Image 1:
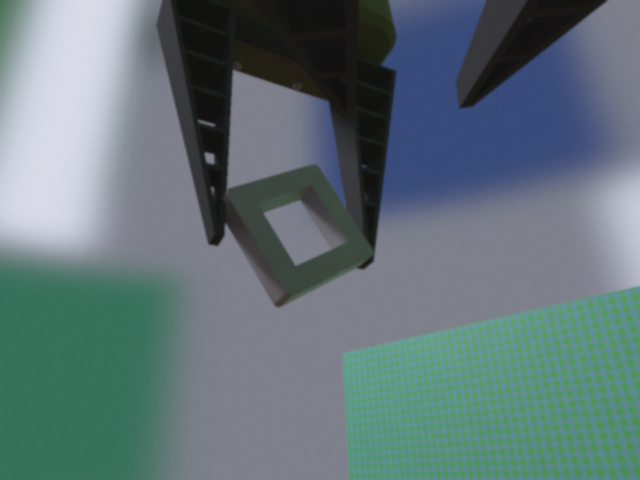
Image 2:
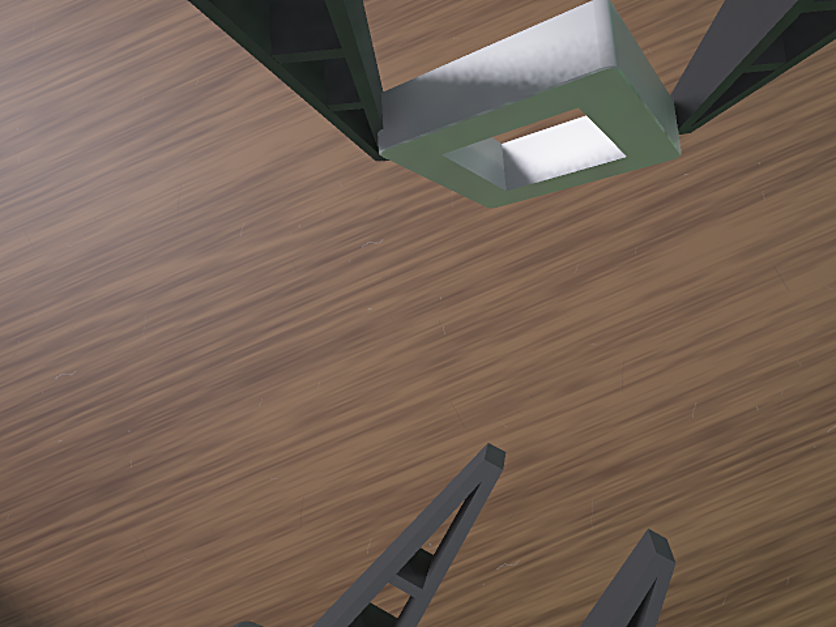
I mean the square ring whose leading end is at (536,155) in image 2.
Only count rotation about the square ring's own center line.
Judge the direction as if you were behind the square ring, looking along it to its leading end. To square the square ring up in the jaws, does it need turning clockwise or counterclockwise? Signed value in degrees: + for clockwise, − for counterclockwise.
-31
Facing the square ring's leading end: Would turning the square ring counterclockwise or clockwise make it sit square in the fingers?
Clockwise
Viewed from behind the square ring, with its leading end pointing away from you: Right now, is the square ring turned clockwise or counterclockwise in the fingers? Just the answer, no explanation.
Clockwise
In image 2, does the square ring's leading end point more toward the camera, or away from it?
Toward
